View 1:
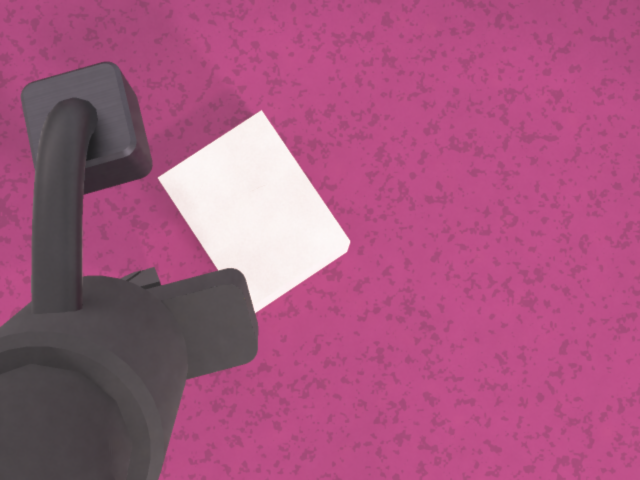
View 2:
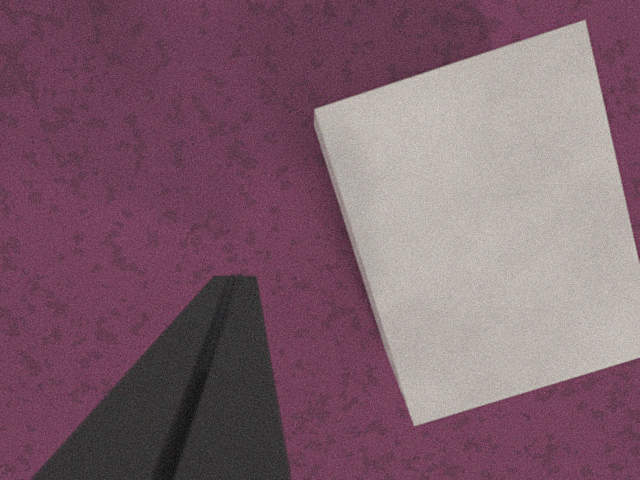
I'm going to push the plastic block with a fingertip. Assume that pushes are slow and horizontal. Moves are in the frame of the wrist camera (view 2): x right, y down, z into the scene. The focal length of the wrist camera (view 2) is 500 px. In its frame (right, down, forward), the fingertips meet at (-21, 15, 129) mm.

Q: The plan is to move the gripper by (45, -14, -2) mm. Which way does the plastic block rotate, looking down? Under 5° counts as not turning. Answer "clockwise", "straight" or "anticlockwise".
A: straight
